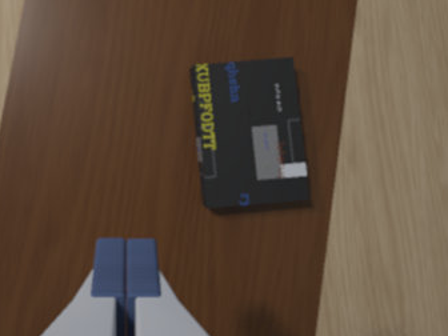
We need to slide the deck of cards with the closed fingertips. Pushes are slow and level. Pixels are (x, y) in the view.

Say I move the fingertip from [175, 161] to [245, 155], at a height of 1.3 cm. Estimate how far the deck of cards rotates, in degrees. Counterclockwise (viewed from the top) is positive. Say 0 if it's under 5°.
20
